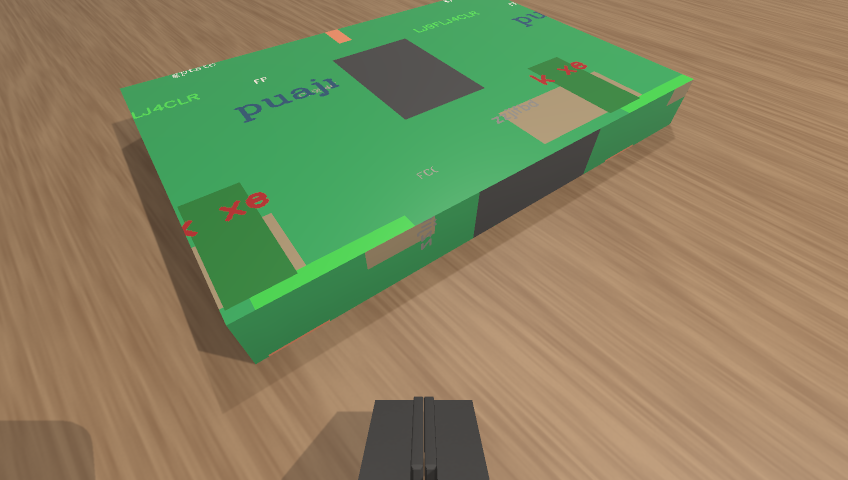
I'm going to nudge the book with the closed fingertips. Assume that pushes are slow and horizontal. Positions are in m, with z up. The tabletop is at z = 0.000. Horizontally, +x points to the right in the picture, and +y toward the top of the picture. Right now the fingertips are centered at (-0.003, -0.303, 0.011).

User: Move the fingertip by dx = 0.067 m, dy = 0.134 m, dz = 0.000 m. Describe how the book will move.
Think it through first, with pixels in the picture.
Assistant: The push goes from (423, 414) to (571, 106).
In the picture, it goes mostly up.
The center of mass is at (411, 107).
The push's line passes right of the center of mass.
Pushing up, right of the center of mass, turns it counterclockwise.
Answer: It slides, and turns counterclockwise by about 15° (seen from above).

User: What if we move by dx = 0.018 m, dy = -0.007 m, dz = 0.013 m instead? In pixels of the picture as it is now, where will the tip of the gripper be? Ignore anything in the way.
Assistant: (516, 431)

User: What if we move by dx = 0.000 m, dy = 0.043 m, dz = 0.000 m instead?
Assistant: (423, 268)

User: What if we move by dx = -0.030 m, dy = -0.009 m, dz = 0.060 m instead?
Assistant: (146, 325)

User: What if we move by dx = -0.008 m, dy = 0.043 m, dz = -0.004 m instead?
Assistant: (397, 275)
